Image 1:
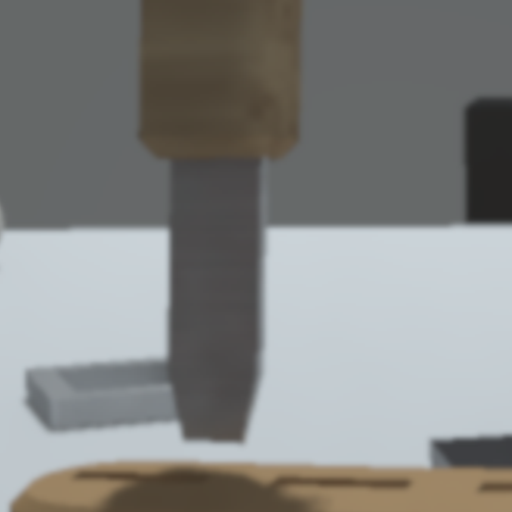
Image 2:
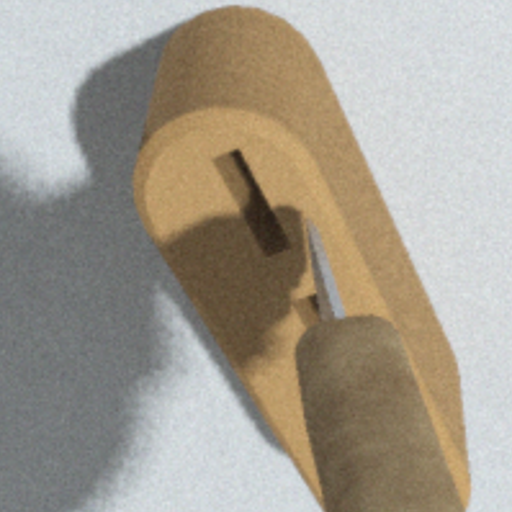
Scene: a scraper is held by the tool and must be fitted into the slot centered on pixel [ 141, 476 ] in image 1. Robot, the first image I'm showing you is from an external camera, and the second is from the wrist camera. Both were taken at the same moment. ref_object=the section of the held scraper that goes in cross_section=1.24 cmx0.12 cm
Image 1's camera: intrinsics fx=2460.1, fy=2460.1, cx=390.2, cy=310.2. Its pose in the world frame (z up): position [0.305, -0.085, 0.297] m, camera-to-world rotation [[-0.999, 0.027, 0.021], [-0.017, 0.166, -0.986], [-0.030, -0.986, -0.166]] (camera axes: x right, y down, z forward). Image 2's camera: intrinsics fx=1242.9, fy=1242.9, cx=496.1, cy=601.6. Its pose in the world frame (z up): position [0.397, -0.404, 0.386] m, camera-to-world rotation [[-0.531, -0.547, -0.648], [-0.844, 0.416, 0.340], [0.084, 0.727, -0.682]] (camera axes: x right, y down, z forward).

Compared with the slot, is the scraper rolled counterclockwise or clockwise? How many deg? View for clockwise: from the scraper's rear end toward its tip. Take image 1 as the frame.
18 deg clockwise

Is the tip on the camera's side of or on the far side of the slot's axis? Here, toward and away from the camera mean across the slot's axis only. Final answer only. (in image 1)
far side

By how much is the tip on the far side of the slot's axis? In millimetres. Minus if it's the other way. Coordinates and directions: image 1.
+2.5

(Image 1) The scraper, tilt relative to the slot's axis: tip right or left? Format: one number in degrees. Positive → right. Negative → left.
-4

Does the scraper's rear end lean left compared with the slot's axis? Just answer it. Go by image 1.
no

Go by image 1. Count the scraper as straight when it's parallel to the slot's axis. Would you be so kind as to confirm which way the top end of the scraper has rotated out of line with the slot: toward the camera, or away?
Away

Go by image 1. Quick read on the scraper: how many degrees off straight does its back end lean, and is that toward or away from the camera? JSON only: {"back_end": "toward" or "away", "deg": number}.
{"back_end": "away", "deg": 9}
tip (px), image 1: (213, 442)
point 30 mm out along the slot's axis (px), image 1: (127, 201)
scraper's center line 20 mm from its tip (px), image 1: (216, 259)
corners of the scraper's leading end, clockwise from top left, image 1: (182, 441), (185, 440), (245, 444), (242, 444)
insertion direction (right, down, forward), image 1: [0.03, 0.99, 0.17]
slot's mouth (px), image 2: (253, 204)
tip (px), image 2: (311, 246)
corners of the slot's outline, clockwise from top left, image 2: (211, 158), (239, 147), (292, 248), (266, 257)
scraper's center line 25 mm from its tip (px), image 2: (341, 347)
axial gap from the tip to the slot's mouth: 2.8 mm
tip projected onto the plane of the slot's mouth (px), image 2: (311, 235)
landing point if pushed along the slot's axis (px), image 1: (214, 467)

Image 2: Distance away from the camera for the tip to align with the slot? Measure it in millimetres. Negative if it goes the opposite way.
-3.4

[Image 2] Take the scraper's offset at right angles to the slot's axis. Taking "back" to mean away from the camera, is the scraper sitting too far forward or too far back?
too far back
